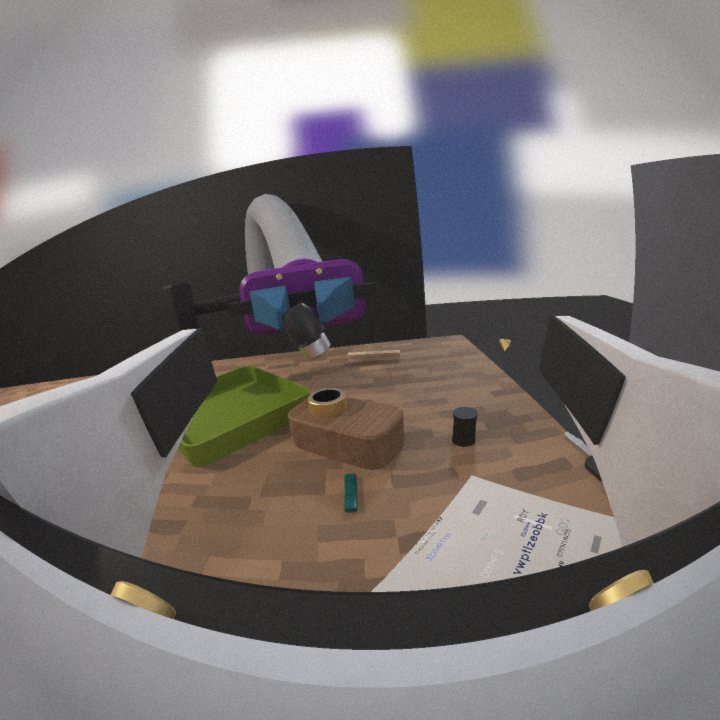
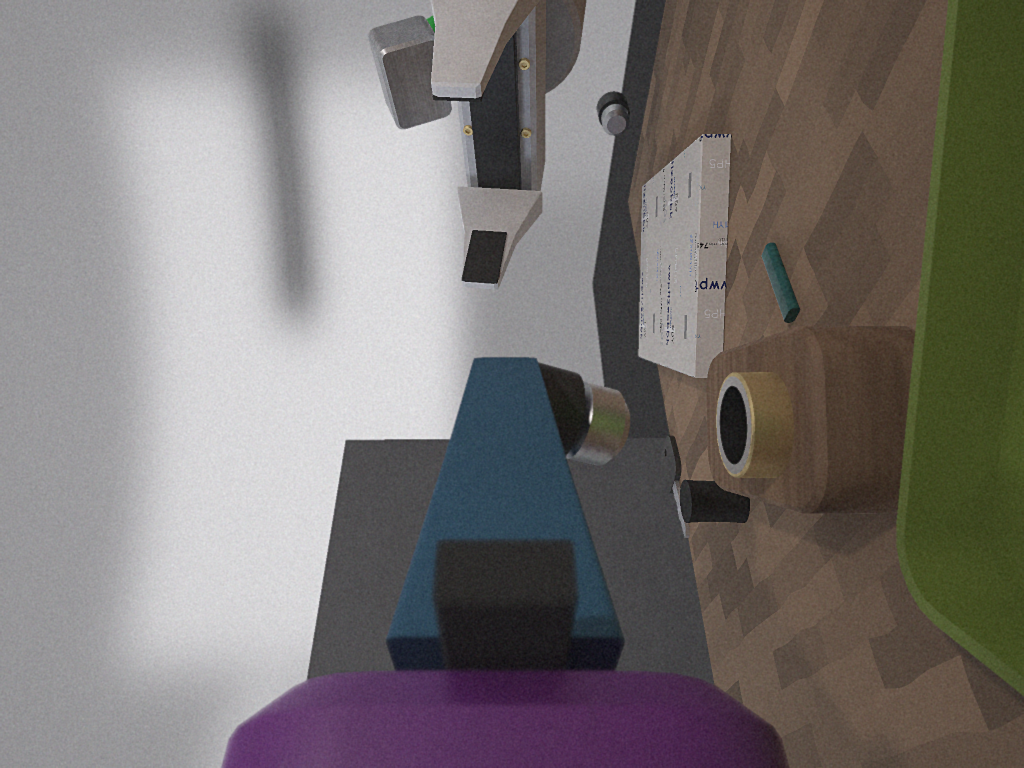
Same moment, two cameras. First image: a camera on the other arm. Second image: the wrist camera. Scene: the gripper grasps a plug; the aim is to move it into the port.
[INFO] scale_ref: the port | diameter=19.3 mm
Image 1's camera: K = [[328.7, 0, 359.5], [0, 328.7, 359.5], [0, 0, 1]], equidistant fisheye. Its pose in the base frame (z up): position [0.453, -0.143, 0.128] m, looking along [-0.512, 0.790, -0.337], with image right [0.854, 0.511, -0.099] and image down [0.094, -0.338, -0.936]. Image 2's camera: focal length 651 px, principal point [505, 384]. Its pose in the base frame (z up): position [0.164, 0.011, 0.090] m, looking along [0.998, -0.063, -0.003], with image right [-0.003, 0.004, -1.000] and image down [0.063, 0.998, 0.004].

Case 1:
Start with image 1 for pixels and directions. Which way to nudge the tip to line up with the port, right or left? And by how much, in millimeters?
right, 0.3 mm

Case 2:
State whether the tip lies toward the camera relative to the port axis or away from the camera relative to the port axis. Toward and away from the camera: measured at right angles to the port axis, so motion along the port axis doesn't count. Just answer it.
away

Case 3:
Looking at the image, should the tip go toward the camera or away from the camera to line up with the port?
toward
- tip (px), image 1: [319, 354]
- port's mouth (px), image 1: [326, 395]
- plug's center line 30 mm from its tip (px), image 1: [296, 314]
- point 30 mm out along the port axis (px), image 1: [320, 353]
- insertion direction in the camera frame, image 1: [0.10, 0.94, 0.34]
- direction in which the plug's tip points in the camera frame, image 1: [0.45, 0.82, 0.35]
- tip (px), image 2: [616, 430]
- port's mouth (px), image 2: [732, 424]
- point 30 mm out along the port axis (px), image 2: [610, 425]
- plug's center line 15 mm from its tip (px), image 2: [560, 416]
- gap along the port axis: 28.8 mm
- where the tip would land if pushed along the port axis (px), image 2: [734, 429]
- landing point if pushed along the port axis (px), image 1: [325, 394]
